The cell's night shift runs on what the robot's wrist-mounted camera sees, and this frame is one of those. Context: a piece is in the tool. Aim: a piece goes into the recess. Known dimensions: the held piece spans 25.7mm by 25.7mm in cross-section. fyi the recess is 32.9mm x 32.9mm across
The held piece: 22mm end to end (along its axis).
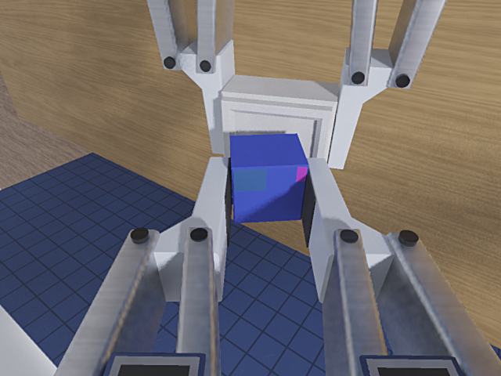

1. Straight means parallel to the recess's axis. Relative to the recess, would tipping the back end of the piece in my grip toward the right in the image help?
No

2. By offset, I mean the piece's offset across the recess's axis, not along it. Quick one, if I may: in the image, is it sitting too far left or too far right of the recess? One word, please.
left

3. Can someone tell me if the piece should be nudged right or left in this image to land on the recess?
It should be nudged right.
